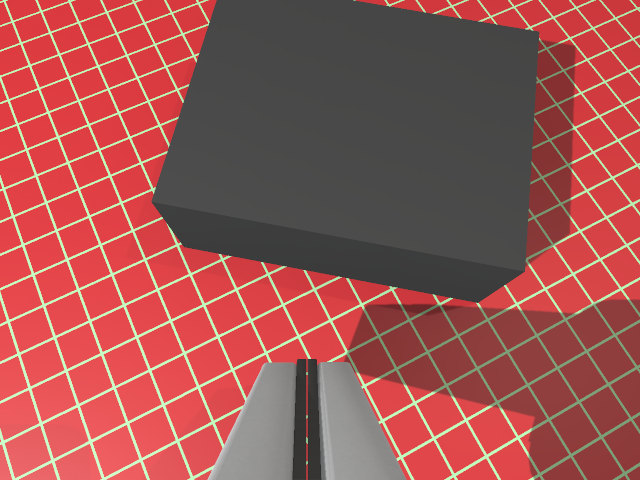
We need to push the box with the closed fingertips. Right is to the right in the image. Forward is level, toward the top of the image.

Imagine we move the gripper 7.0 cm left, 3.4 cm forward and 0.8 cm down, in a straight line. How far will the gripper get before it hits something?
All the way

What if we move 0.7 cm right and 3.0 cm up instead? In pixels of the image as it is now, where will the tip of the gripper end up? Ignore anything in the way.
[354, 377]
